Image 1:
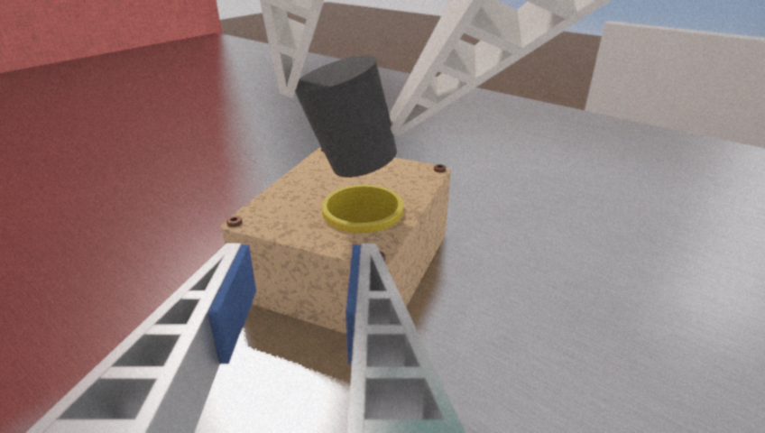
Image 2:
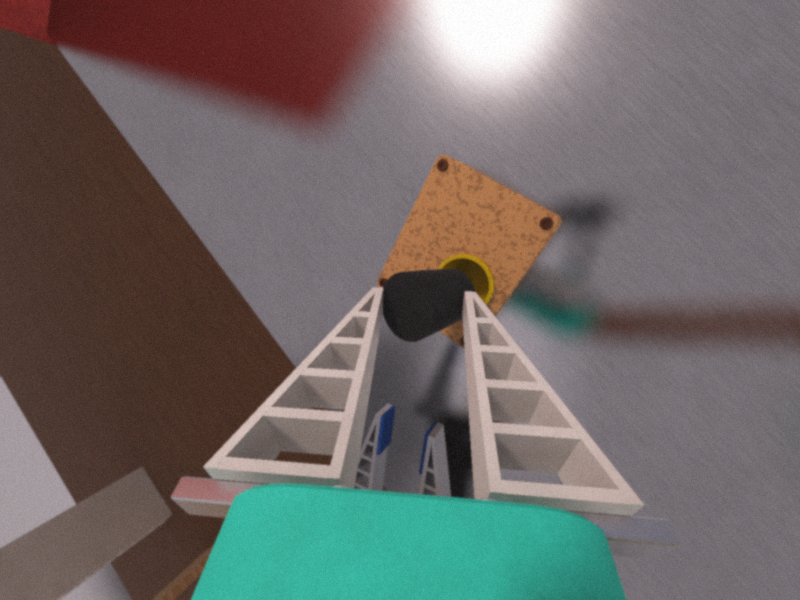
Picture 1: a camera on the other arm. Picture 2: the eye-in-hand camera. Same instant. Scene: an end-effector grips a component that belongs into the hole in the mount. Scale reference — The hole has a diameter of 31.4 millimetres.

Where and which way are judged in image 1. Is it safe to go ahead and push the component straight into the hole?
No. Swing the component's back end 16.5° right, pivoting on its leading end. Shift the component 1.4 mm left and 1.2 mm away from the camera. Then slide it straight in.
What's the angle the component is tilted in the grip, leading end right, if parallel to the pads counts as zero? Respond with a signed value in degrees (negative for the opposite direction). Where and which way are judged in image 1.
38.6
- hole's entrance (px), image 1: [362, 203]
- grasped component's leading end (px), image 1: [364, 159]
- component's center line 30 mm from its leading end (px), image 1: [340, 90]
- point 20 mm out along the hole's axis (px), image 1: [361, 161]
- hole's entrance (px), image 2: [462, 284]
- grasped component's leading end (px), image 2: [452, 294]
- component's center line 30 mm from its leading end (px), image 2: [415, 304]
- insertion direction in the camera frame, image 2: [0.45, -0.21, 0.87]
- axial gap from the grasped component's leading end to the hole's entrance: 21.7 mm
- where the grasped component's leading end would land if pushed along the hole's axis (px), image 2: [464, 287]
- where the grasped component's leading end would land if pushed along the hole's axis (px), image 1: [365, 204]
